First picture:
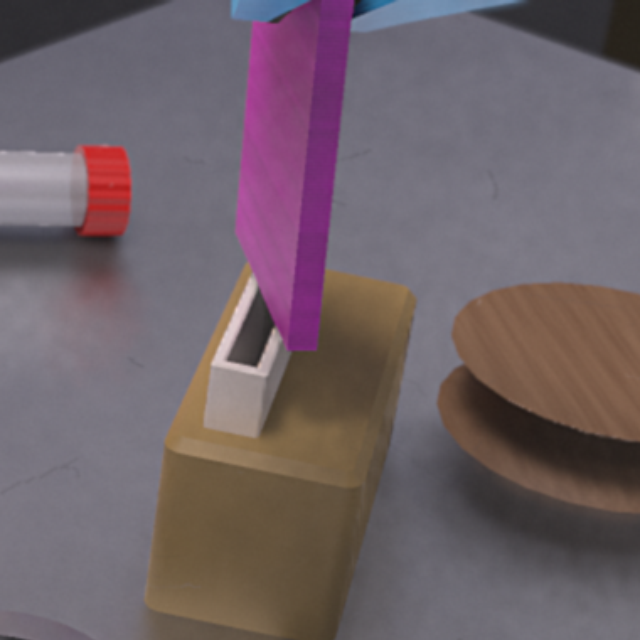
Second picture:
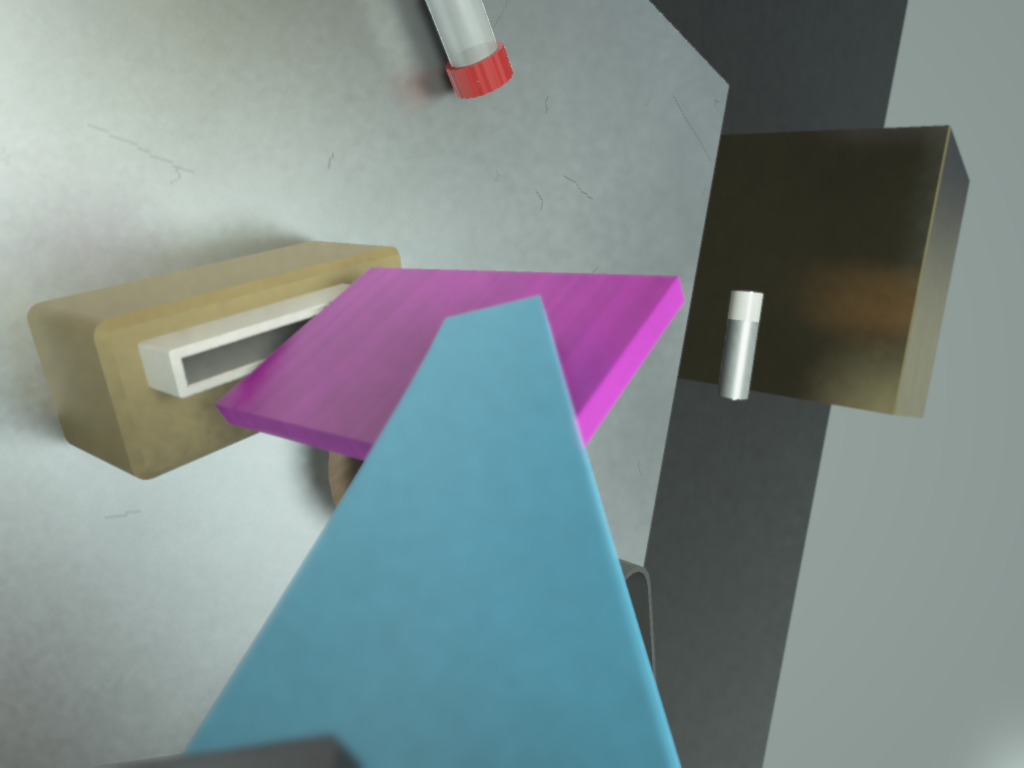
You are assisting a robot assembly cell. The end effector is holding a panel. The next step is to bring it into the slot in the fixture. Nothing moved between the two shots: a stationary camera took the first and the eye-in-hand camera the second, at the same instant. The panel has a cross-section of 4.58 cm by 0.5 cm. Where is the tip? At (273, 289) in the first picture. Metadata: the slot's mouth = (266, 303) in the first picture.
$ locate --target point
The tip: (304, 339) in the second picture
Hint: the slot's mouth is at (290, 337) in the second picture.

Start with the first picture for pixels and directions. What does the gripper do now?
Tilt the panel's tail end 2.8° to the right, pivoting on its tip. Twist it 21.4° clockwise, as seen from its tail end. Move the panel 0.8 mm to the left and 1.5 mm nearer to the camera. Then push it straight in.
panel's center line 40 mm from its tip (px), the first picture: (295, 66)
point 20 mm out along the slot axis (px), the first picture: (282, 196)
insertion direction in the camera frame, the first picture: [-0.18, 0.84, 0.50]
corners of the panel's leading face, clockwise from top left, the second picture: (213, 404), (370, 267), (379, 286), (228, 423)
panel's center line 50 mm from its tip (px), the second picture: (490, 363)
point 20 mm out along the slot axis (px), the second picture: (355, 350)
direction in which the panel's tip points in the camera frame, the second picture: [-0.78, -0.12, 0.61]
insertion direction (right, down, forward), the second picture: [-0.79, -0.16, 0.60]
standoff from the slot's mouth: 2.2 mm
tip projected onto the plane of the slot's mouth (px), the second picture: (297, 338)
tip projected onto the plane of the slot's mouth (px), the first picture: (272, 300)
